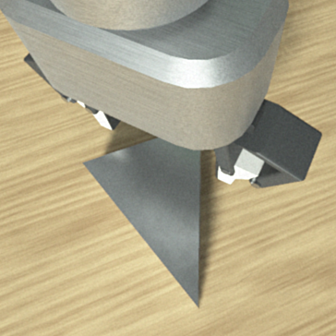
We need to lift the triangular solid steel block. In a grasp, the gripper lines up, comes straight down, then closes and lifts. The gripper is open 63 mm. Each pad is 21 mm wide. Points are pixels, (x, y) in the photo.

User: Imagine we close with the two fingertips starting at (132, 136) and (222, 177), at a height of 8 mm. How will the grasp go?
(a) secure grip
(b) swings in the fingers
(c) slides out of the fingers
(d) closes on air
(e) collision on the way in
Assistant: c
